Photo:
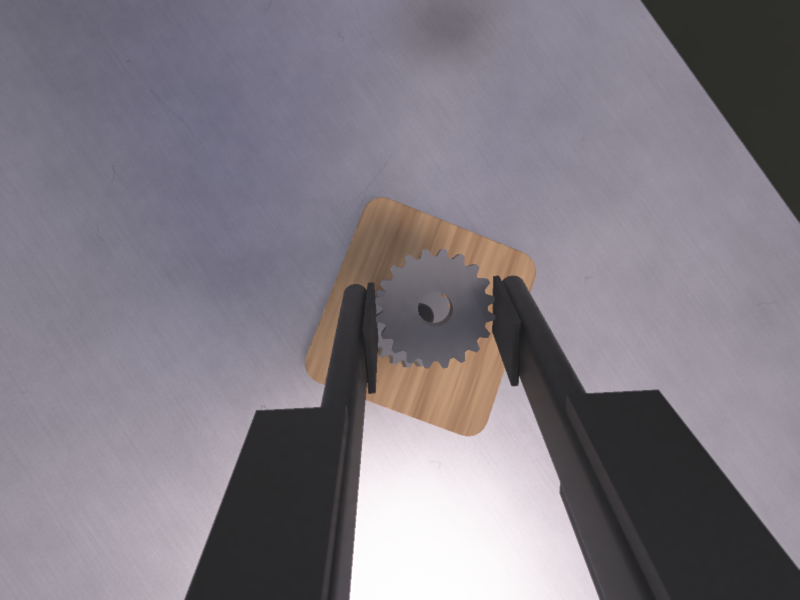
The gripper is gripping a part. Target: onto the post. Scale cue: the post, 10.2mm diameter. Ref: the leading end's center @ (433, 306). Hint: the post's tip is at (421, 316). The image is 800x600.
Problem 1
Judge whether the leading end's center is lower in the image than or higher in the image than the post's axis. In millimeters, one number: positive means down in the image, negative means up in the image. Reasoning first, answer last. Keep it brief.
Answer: Leading end at (433, 306), post at (421, 316)
Gap along the axis ≈ 24.6 mm
Pushed straight on, it lands at (420, 313)
Its miss has a component of 2.6 px up in the image
Scale that way ≈ 2.68 px/mm
Offset = 2.6 / 2.68 = 1.0 mm
Answer: -1.0
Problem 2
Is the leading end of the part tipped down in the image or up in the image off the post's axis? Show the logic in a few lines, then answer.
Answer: Leading end at (433, 306)
10 mm back along its center line: (435, 308)
If it were straight, that would be at (439, 302)
The difference has a component of 6.0 px down in the image
At about 3.2 px/mm, that's 6.0 / 3.2 = 1.9 mm
Its rear end leans asin(1.9 / 10) = 11° that way, so its leading end points up in the image
Answer: up
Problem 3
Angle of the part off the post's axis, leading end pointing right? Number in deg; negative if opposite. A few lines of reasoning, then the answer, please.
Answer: Leading end at (433, 306)
10 mm back along its center line: (435, 308)
If it were straight, that would be at (439, 302)
The difference has a component of 4.5 px left
At about 3.16 px/mm, that's 4.5 / 3.16 = 1.4 mm
Its rear end leans asin(1.4 / 10) = 8° that way, so its leading end points right
Answer: +8
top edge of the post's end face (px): (421, 305)
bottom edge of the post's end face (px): (421, 327)
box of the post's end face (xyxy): [410, 305, 431, 327]
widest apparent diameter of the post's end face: 21 px
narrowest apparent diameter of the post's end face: 21 px
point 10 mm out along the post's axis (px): (426, 313)
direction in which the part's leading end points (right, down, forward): [0.01, -0.07, 1.00]
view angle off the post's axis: 11 deg
